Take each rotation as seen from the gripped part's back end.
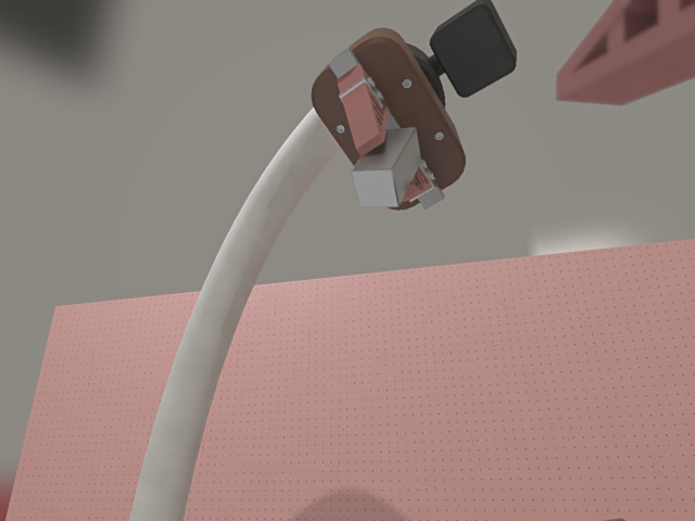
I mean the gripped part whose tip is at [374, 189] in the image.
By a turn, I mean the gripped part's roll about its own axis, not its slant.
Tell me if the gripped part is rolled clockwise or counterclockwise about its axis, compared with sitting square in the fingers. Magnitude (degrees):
counterclockwise, 23°
